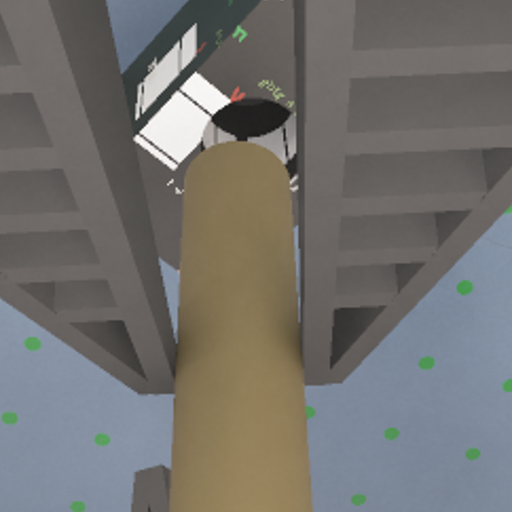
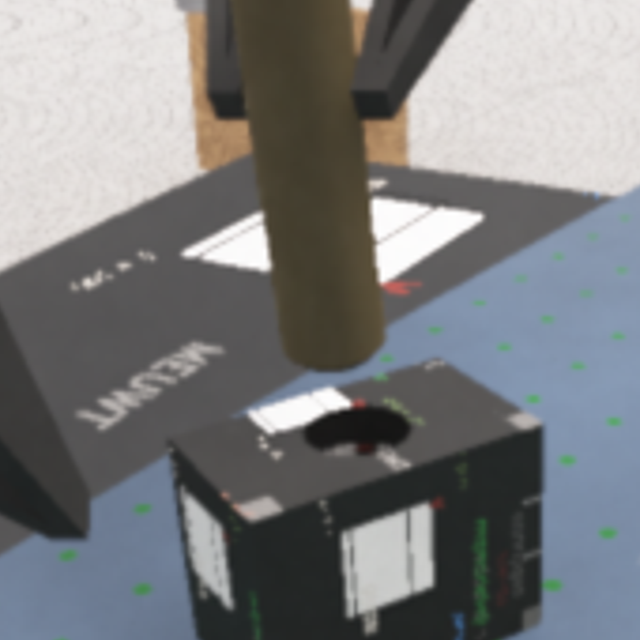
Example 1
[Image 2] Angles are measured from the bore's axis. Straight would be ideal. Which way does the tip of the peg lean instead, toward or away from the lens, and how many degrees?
Away from the lens, 6°
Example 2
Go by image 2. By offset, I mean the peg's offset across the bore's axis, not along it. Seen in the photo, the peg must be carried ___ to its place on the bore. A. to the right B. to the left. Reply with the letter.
A
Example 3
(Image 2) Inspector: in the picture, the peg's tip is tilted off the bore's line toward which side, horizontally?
Right
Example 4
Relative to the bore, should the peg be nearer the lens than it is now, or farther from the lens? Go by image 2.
Nearer
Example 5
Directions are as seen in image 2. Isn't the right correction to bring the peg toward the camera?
Yes
